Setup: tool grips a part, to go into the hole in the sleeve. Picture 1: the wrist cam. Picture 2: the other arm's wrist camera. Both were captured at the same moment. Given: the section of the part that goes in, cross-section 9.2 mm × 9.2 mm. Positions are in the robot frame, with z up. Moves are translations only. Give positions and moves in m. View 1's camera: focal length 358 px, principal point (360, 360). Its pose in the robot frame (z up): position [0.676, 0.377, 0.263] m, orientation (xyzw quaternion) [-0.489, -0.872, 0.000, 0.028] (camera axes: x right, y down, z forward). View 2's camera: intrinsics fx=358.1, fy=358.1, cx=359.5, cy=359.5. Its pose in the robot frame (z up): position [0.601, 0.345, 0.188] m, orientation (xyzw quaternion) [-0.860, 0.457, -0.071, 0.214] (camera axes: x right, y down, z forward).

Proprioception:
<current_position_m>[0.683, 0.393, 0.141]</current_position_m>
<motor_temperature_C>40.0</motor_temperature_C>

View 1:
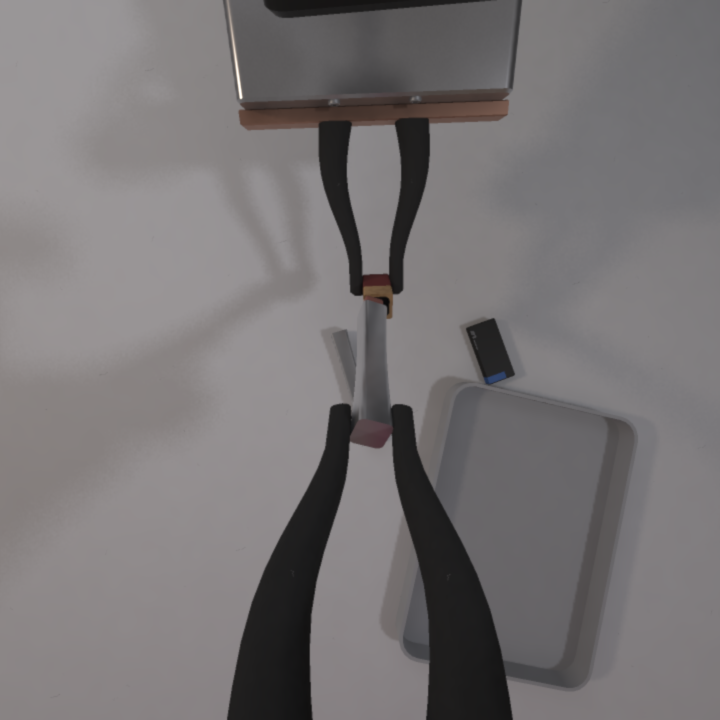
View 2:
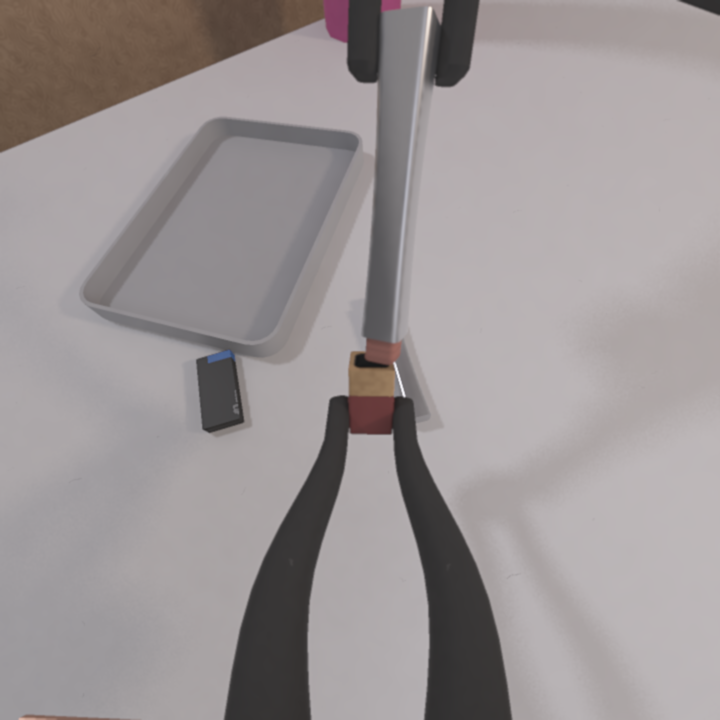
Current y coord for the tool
0.393

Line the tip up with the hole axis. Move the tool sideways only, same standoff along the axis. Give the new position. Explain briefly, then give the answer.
Now at [0.683, 0.393, 0.141]
Move by [0.000, 0.004, -0.001]
x: 0.683 + 0.000 = 0.683
y: 0.393 + 0.004 = 0.397
z: 0.141 - 0.001 = 0.140
Answer: [0.683, 0.397, 0.140]
